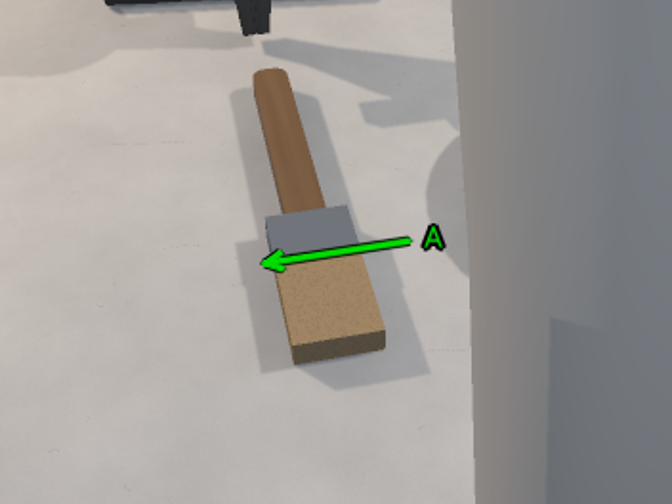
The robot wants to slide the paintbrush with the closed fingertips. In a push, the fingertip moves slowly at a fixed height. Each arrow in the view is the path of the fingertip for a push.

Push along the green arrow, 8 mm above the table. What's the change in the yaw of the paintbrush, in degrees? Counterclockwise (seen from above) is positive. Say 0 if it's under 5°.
-27
